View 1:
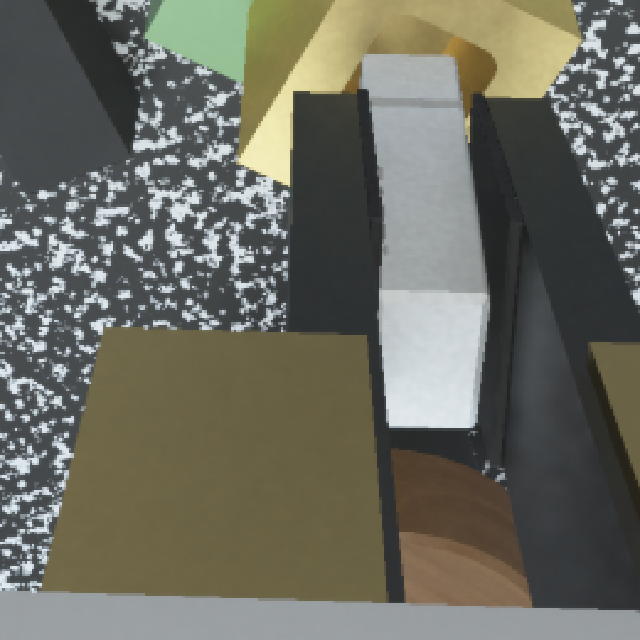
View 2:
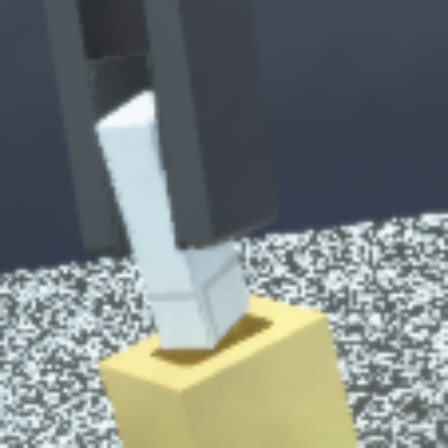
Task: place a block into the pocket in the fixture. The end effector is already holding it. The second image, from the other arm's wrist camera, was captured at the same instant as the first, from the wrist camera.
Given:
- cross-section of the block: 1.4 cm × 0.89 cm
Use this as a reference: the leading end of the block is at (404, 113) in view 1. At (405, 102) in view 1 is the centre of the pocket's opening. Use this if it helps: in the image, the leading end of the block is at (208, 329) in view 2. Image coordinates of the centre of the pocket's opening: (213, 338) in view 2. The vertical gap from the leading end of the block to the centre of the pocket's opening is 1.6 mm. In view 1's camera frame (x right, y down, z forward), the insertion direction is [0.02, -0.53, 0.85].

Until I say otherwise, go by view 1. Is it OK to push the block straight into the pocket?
No. Twist the block 26° clockwise, as seen from its tail end. Then slide it straight in.

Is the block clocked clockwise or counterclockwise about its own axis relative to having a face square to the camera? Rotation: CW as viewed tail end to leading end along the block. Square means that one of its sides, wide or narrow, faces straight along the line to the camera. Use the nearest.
Clockwise
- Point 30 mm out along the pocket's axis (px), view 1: (422, 286)
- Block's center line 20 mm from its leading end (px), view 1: (415, 236)
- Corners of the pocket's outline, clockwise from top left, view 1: (394, 6), (506, 60), (415, 193), (308, 144)
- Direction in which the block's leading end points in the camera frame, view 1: [0.02, -0.55, 0.83]
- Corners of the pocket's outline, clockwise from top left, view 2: (144, 354), (234, 309), (280, 322), (189, 369)
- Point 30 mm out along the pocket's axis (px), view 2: (164, 158)
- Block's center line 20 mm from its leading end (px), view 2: (174, 211)
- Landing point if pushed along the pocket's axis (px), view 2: (211, 339)
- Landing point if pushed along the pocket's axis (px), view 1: (403, 105)
